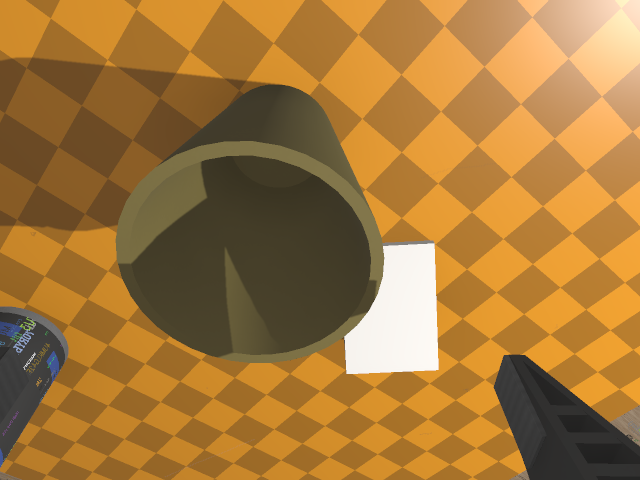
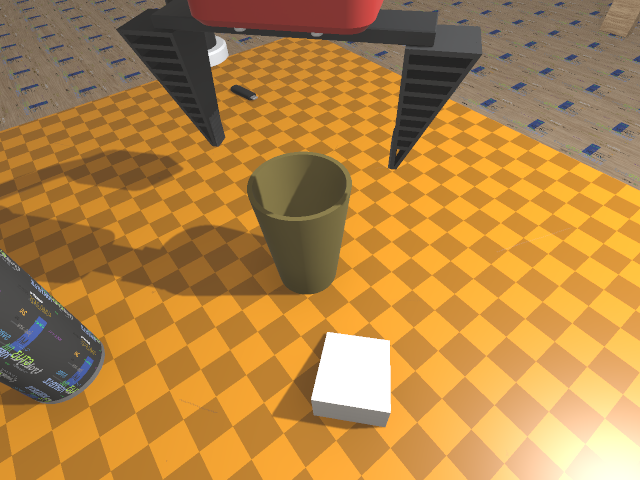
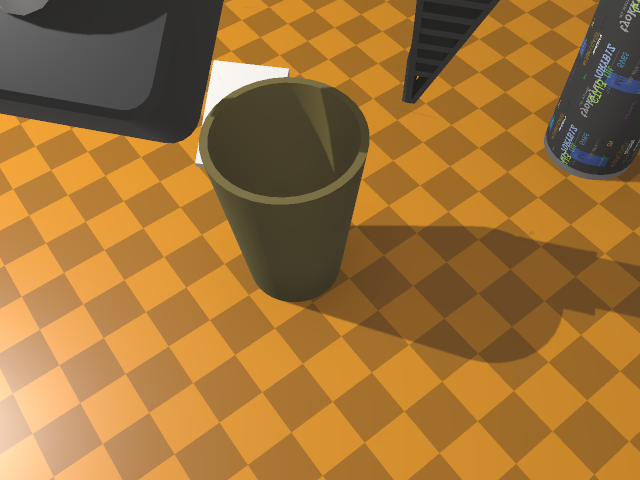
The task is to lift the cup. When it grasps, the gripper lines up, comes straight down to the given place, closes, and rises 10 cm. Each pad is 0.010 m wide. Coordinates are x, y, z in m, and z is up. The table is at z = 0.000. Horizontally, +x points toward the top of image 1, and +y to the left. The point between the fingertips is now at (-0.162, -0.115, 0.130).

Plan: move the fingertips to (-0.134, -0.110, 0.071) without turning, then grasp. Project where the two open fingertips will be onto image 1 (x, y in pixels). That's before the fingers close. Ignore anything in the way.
(81, 146) and (433, 154)

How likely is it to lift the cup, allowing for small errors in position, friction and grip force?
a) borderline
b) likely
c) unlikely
b

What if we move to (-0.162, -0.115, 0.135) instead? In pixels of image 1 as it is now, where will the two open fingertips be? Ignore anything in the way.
(10, 382) and (505, 389)

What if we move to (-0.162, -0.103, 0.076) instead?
(74, 237) and (403, 243)
